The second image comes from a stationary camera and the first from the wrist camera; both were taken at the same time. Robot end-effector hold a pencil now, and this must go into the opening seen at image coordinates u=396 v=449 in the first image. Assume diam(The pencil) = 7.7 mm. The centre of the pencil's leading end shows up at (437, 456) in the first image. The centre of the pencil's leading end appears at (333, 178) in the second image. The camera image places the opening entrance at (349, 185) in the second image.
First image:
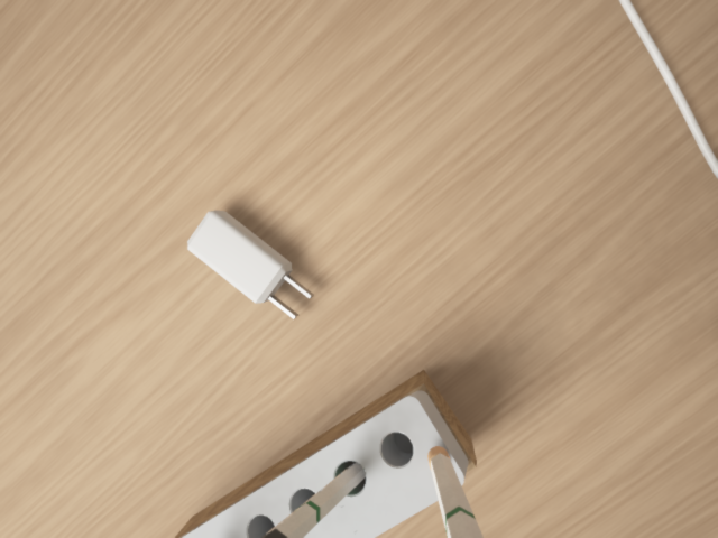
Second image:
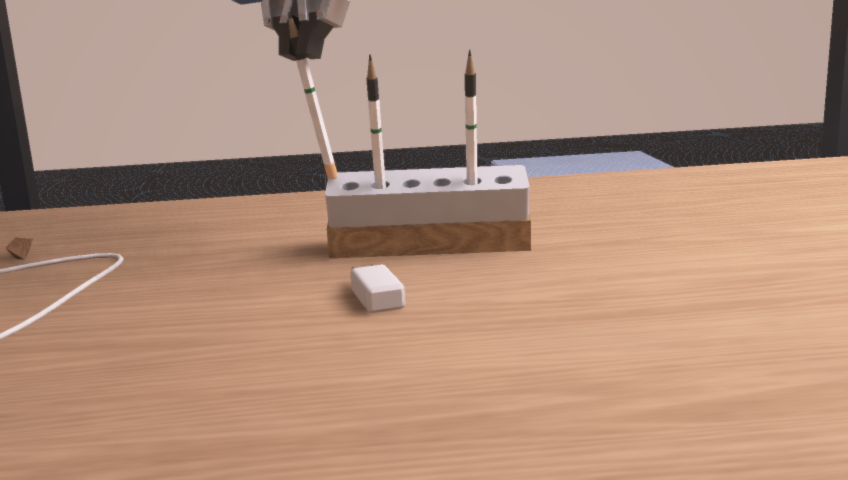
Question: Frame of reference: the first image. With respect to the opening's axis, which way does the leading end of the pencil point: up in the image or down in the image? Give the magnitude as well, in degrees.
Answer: Up, 1°
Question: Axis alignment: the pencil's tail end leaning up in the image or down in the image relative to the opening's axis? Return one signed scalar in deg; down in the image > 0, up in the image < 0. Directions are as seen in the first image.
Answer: +1
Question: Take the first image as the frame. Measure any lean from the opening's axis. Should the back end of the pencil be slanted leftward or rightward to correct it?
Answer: It should be slanted leftward.
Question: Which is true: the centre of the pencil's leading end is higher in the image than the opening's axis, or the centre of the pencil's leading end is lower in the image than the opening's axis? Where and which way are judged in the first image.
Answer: Lower
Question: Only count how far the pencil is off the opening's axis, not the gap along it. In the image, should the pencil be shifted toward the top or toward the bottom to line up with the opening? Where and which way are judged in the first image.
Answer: Toward the top
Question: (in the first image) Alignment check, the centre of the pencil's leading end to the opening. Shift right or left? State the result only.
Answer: Left
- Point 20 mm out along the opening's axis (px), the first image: (385, 461)
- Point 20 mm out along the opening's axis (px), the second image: (347, 160)
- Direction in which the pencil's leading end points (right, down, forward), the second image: [0.20, 0.89, 0.41]
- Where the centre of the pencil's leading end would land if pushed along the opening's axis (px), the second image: (333, 180)
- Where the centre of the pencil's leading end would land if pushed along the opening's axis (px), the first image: (438, 455)
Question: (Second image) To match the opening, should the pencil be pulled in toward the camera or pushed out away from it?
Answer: Pulled in
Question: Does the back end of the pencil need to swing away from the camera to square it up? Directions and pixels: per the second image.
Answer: No
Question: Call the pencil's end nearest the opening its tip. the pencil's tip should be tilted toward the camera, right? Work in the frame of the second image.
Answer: no
